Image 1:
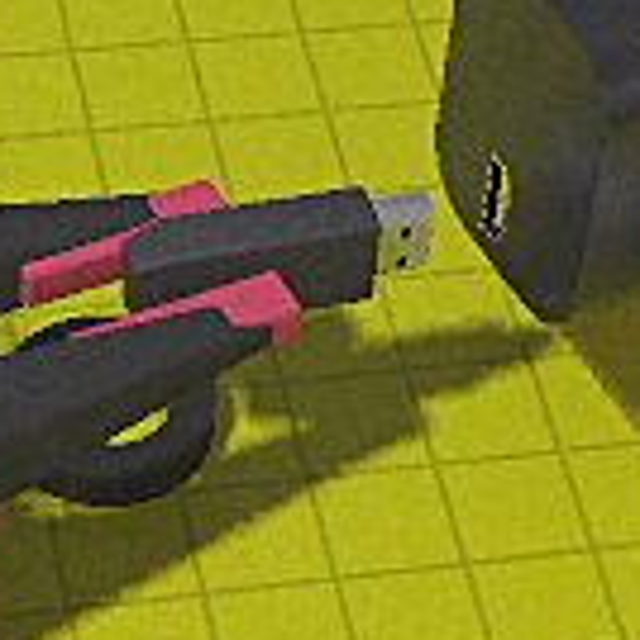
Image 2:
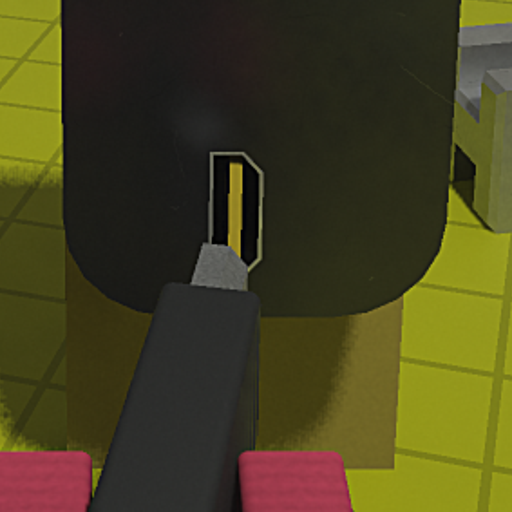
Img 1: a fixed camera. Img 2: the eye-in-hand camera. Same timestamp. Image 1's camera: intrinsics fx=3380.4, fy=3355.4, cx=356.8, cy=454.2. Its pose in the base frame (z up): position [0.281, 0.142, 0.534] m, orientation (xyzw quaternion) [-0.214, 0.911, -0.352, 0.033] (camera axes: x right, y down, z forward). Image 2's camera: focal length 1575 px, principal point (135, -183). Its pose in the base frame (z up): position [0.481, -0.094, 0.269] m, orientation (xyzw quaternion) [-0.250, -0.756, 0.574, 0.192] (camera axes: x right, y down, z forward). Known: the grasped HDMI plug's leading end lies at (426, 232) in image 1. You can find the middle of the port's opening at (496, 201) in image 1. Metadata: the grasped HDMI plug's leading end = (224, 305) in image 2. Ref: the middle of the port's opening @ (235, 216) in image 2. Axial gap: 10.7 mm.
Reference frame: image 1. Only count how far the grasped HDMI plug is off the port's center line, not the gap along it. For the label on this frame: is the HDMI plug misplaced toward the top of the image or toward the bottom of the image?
Bottom

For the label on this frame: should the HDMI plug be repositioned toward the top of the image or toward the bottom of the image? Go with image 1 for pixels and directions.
Top

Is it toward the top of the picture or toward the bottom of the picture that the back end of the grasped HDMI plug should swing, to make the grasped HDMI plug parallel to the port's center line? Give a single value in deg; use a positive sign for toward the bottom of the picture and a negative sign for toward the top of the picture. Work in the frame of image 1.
8

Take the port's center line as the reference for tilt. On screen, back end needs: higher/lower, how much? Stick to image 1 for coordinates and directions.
Lower, 8°

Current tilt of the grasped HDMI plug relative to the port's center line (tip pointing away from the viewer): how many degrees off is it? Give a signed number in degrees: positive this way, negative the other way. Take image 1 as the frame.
-8

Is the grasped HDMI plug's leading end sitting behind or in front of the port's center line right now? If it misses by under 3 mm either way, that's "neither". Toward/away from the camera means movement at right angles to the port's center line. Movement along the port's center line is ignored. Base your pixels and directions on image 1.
Behind

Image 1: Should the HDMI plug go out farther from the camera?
No
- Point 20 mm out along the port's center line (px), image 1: (380, 239)
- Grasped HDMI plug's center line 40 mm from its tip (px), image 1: (166, 276)
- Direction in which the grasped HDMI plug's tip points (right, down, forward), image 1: [0.95, -0.18, 0.25]
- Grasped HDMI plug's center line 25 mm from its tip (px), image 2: (181, 471)
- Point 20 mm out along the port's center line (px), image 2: (248, 324)
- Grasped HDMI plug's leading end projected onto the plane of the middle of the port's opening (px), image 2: (219, 248)
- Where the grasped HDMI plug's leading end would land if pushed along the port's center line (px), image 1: (488, 212)

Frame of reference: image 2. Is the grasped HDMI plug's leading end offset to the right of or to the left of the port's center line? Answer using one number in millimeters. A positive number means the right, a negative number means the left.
-2.1
